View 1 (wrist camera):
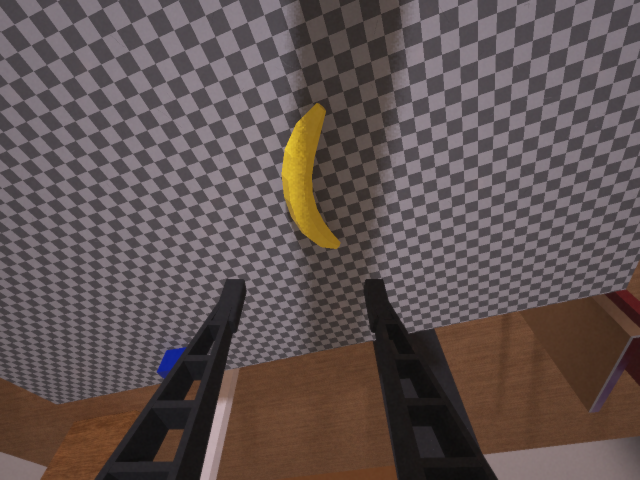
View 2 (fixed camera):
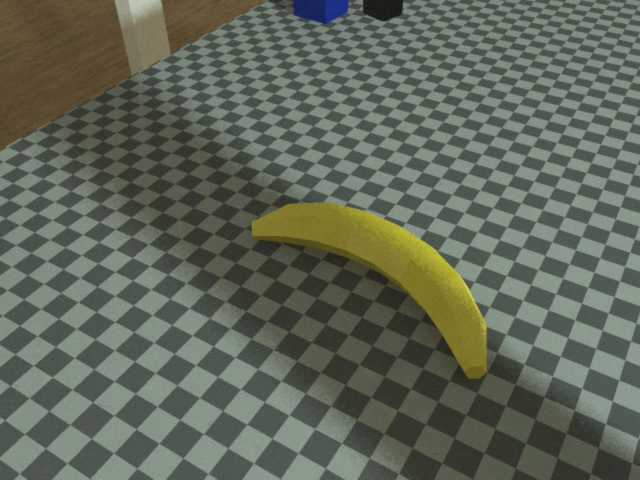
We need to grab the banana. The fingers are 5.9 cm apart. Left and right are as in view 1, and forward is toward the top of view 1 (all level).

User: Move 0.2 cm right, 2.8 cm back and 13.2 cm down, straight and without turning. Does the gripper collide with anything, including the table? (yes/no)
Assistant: no

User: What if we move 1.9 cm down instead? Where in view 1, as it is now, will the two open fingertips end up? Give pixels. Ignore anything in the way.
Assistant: [251, 259] and [358, 259]

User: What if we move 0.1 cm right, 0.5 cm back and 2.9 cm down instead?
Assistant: [258, 254] and [359, 254]

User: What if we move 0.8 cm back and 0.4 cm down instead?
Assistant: [249, 290] and [361, 290]

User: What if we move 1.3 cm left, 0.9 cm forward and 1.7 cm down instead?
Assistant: [224, 249] and [336, 249]
